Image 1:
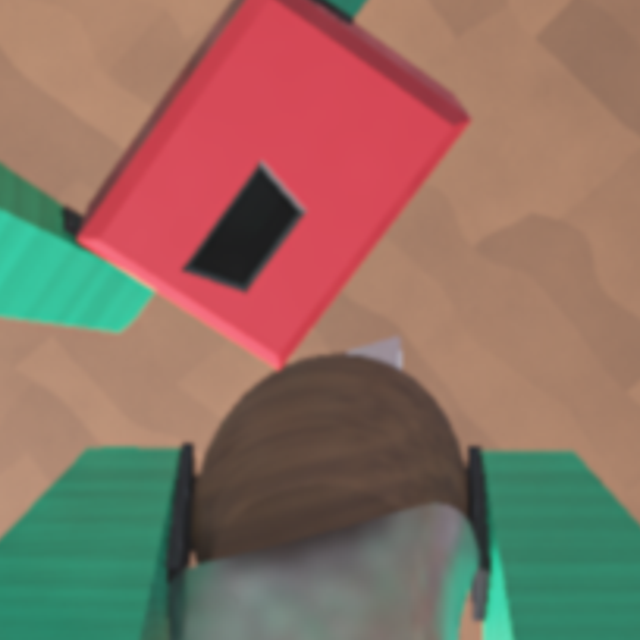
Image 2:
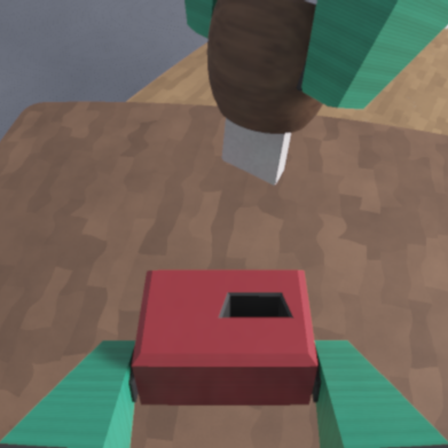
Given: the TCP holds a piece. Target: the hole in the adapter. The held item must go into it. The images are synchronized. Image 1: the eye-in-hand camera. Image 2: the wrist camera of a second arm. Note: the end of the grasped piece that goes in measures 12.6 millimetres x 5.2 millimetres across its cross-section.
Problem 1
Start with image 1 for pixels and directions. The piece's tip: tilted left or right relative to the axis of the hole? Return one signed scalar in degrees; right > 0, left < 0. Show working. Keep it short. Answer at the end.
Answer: Tip at [346, 376]
30 mm back along its center line: [327, 528]
If it were straight, that would be at [378, 525]
The difference has a component of 51.1 px left
At about 12.66 px/mm, that's 51.1 / 12.66 = 4.0 mm
Its rear end leans asin(4.0 / 30) = 8° that way, so its tip points right
=> 8
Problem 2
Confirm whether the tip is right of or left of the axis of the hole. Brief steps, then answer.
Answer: Tip at [346, 376], hole at [248, 234]
Gap along the axis ≈ 28.2 mm
Pushed straight in, it lands at [326, 280]
Its miss has a component of 70.3 px right
Scale that way ≈ 8.72 px/mm
Offset = 70.3 / 8.72 = 8.1 mm
=> right
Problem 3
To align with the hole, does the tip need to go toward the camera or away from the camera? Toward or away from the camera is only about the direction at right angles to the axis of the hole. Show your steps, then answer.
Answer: Image 1: tip at [346, 376], hole at [248, 234]
Image 2: tip at [255, 167], hole at [255, 304]
Let g be the gap along the axis, d the offset away from image 1's camera, and s the offset to the right in image 1
s ≈ 8.1 mm
In image 1 it looks 14.4 mm out along the axis: 0.3 g + 0.95 d - 0.08 s = 14.4
In image 2 it looks 27.2 mm out along the axis: 0.7 g + 0.53 d + 0.48 s = 27.2
Solving: g = 28.0 mm, d = 7.0 mm
=> toward
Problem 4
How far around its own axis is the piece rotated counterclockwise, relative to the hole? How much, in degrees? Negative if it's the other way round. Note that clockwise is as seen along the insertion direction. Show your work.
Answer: Across its tip, its midline runs from [290, 392] to [403, 359]
Matched to the hole, that would run from [311, 418] to [382, 332]
So it's rolled about 35° clockwise
=> -35
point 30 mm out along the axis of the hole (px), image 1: [255, 330]
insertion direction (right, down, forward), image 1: [-0.05, -0.40, 0.92]
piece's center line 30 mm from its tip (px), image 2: [276, 27]
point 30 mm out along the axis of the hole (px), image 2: [261, 188]
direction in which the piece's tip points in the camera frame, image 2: [-0.09, 0.58, 0.81]
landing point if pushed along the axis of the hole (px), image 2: [251, 272]
